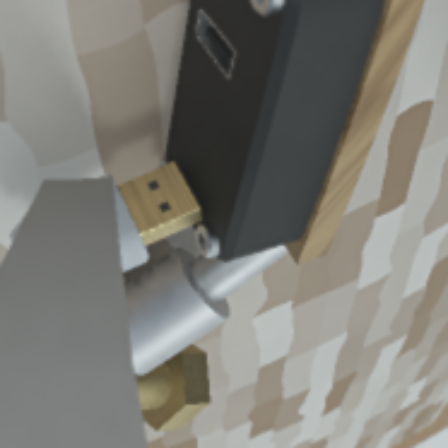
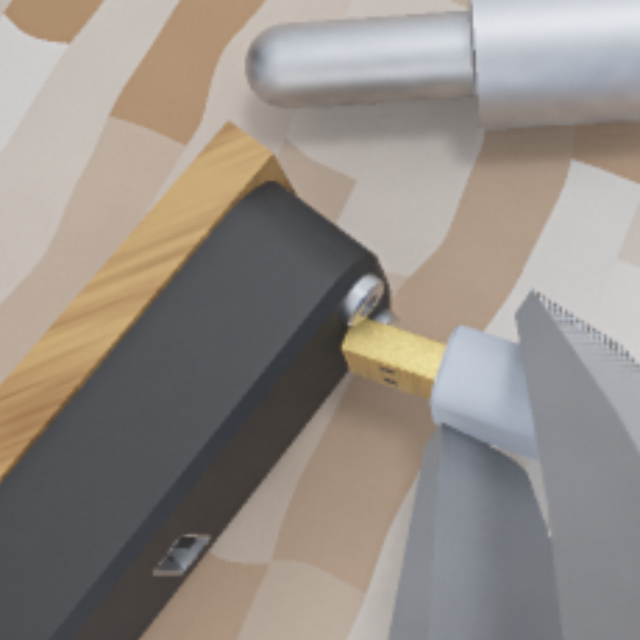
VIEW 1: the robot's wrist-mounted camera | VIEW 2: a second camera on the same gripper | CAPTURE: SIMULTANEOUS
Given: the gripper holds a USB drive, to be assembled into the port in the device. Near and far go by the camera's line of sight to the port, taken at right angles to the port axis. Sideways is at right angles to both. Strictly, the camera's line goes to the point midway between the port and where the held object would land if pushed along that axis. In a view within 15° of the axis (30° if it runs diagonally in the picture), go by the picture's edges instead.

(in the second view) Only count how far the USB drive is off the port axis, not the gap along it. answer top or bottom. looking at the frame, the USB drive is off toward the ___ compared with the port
top
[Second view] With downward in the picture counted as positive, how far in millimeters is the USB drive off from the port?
-31 mm
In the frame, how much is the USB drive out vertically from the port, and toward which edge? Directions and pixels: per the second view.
31 mm, toward the top edge
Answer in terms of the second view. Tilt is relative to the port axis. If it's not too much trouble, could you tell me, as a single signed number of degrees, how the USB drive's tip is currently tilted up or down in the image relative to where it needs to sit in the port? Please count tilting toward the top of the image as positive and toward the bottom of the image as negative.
-18°
